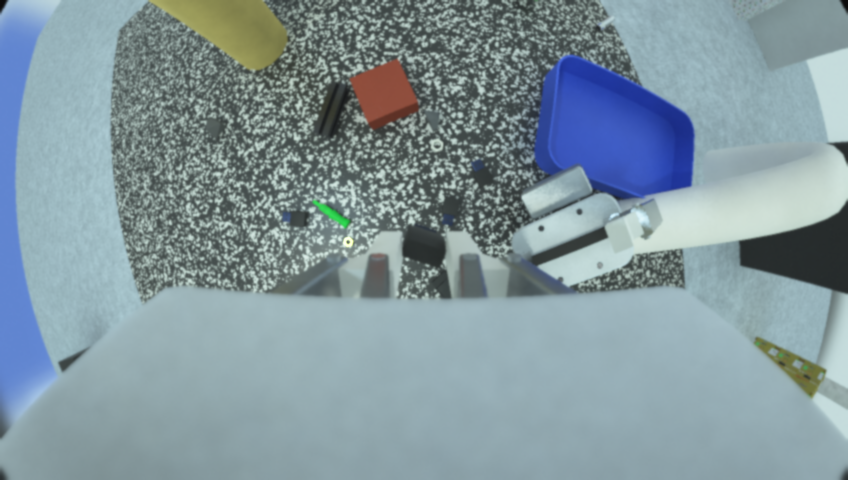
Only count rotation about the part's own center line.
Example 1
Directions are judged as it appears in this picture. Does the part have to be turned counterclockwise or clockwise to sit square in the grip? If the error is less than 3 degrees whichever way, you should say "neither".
Counterclockwise

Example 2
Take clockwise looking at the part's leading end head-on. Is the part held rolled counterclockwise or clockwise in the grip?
Counterclockwise

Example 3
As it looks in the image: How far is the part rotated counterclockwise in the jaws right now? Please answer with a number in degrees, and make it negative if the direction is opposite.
-20

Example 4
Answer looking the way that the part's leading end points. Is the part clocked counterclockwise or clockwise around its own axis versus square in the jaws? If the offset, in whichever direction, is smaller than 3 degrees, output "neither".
Clockwise
